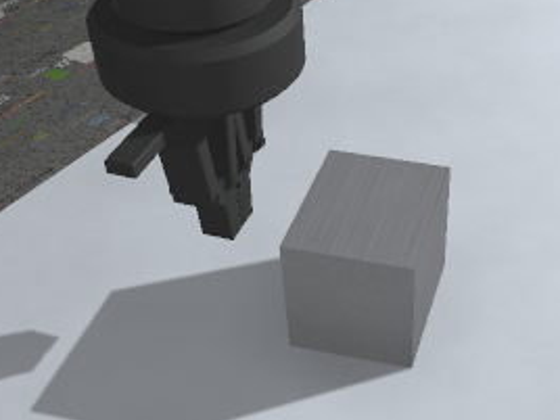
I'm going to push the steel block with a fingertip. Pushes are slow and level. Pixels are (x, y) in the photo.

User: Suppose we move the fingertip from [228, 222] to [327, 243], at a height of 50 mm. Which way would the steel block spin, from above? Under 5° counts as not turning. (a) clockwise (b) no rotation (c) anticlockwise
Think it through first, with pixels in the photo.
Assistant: In the photo, it goes mostly right.
The center of mass is at [369, 256]. Projected to the push's height, it's at [369, 221].
The push's line passes below the center of mass.
Pushing right, below the center of mass, turns it counterclockwise.
Answer: c
